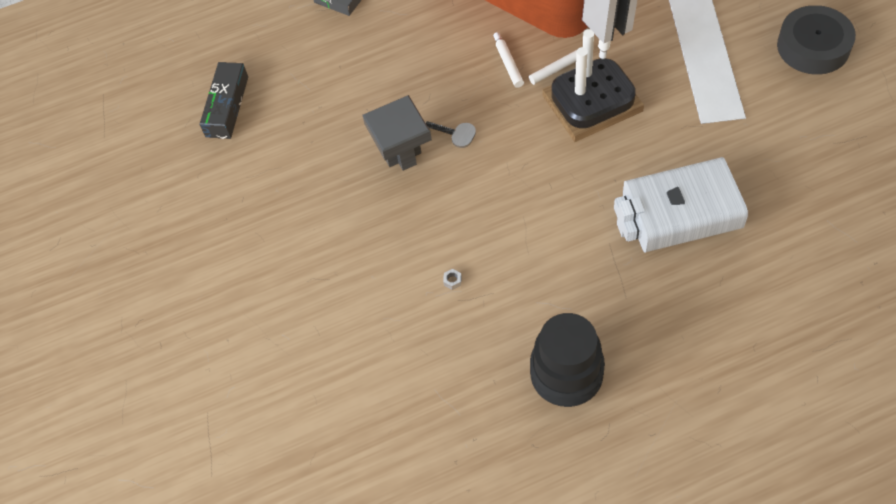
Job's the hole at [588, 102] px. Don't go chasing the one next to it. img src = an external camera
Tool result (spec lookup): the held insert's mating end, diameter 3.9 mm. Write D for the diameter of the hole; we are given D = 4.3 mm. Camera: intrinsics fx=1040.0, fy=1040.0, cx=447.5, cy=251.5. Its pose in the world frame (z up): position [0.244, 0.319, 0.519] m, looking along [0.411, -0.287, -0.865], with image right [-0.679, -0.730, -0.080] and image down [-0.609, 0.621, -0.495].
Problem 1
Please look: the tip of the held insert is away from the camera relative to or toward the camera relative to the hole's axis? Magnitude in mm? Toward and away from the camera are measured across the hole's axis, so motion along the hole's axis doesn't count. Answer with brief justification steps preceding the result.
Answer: Tip at (602, 56), hole at (588, 102)
Gap along the axis ≈ 41.4 mm
Pushed straight in, it lands at (599, 101)
Its miss has a component of 1.7 px away from the camera
Scale that way ≈ 1.33 px/mm
Offset = 1.7 / 1.33 = 1.3 mm
Answer: Away, 1.3 mm
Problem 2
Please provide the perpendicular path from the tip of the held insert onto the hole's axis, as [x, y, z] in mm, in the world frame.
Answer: [4.1, 5.1, 0.0]
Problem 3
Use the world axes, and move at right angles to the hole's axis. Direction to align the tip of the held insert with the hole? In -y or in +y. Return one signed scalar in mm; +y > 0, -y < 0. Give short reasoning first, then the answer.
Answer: Move right ≈ -6.4 mm, along [-0.76, -0.64, 0.00]
Move away from the camera ≈ -1.3 mm, along [0.64, -0.76, 0.00]
y: -6.4 × -0.64 + -1.3 × -0.76 = 5.1 mm
Answer: 5.1
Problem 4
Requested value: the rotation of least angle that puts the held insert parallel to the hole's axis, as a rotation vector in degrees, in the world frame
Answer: [-3, 1, 0]
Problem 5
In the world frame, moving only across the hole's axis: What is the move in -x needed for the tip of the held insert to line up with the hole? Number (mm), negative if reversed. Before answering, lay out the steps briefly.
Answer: Move right ≈ -6.4 mm, along [-0.76, -0.64, 0.00]
Move away from the camera ≈ -1.3 mm, along [0.64, -0.76, 0.00]
x: -6.4 × -0.76 + -1.3 × 0.64 = 4.0 mm
Answer: -4.0
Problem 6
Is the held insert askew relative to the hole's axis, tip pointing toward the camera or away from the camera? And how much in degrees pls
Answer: Toward, 2°
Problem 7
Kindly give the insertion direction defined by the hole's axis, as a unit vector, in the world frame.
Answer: [0.00, 0.00, -1.00]
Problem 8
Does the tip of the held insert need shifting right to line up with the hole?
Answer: No
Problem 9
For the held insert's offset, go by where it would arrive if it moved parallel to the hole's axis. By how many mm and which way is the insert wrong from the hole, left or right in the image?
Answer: 6.4 mm right
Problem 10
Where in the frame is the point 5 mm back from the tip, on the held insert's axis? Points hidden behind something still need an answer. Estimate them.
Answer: (603, 49)
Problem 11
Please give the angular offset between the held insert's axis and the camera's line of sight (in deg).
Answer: 43°
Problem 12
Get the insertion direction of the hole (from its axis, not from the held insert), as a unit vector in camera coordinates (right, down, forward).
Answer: [0.08, 0.49, 0.87]
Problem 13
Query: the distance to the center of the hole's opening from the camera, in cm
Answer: 63.7 cm
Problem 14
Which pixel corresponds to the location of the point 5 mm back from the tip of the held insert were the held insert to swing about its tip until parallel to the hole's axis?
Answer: (603, 50)
